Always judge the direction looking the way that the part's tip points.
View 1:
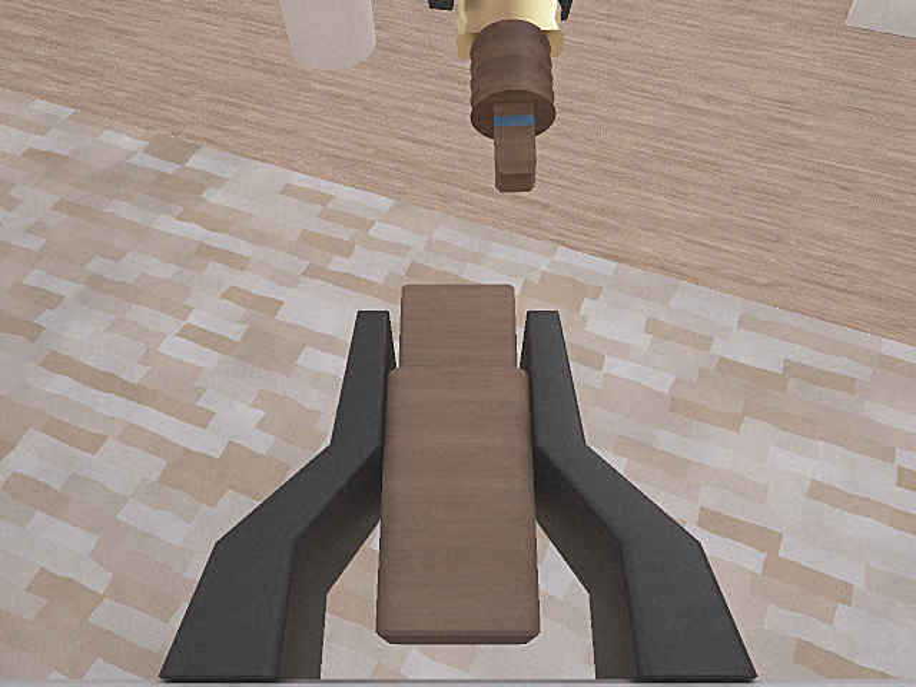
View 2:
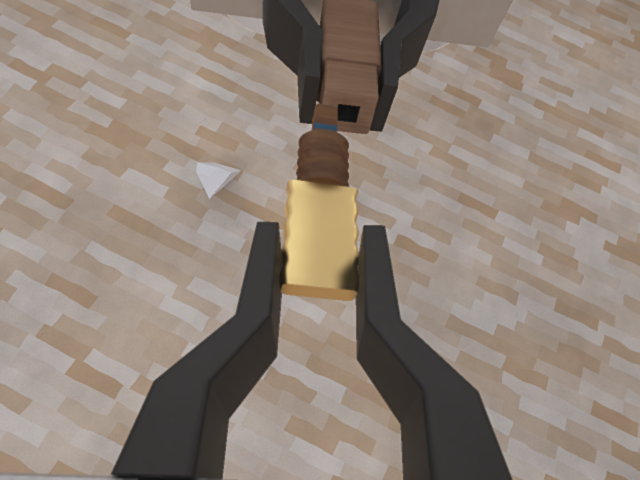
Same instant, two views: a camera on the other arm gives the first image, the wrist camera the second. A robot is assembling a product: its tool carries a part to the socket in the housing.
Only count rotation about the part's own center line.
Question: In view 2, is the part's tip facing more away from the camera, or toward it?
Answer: Away
